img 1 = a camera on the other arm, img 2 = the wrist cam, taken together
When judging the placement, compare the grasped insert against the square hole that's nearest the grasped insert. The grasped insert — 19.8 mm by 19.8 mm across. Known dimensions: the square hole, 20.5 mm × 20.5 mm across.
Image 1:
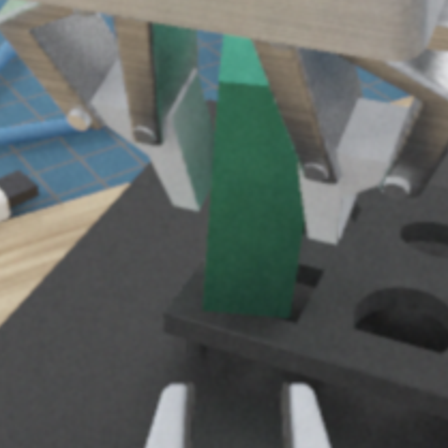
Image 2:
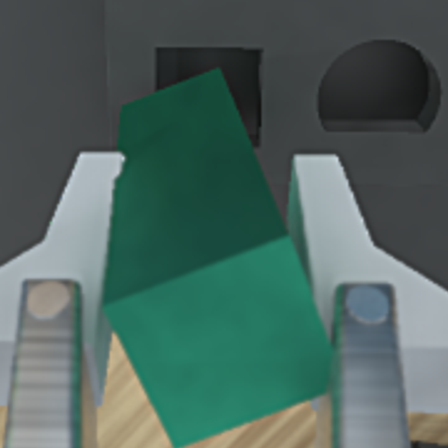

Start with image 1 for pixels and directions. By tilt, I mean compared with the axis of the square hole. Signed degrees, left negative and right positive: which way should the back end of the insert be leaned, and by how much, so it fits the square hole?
-5°

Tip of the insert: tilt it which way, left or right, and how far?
5° to the right

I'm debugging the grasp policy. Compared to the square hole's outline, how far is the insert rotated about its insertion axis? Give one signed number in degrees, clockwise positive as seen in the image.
-21°

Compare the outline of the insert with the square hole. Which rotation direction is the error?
Counterclockwise

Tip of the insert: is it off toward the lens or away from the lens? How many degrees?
Away from the lens, 2°

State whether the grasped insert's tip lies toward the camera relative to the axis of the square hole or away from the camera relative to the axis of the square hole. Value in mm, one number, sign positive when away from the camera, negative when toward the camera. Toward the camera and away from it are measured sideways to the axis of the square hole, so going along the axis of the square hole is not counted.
-4

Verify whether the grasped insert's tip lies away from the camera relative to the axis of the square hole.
No

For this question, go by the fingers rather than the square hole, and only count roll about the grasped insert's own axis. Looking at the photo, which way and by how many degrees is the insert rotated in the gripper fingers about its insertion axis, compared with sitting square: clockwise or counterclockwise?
counterclockwise, 21°

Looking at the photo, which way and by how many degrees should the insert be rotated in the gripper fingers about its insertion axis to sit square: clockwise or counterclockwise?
clockwise, 21°
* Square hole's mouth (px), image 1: x=271, y=285
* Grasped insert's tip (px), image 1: x=247, y=284
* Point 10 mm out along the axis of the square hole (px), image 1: x=271, y=252
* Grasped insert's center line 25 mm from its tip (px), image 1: x=256, y=201
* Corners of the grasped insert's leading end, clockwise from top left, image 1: x=208, y=253, x=289, y=260, x=289, y=318, x=202, y=310
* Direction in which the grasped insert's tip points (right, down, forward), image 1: [-0.08, 0.78, 0.62]
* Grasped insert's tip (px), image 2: x=188, y=132
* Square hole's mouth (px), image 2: x=208, y=98
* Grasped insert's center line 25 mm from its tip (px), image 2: x=200, y=192
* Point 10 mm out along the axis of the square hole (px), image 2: x=209, y=117
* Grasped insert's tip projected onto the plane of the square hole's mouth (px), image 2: x=189, y=125
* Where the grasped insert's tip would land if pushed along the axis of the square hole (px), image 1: x=247, y=295

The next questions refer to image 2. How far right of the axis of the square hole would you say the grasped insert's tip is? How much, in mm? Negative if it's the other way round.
-4
